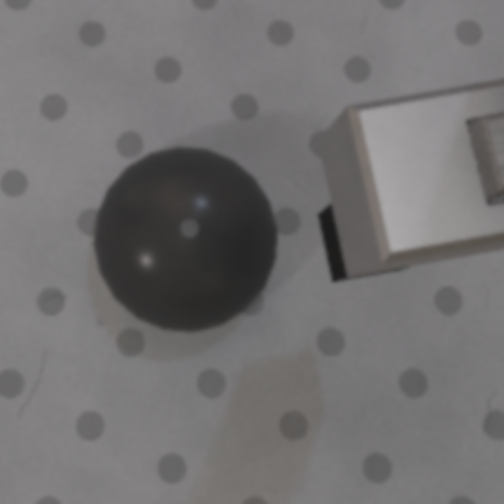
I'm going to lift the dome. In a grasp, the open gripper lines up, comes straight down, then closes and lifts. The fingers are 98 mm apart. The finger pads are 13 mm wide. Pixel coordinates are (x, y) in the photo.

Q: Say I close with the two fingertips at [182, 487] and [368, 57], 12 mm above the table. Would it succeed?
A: No.
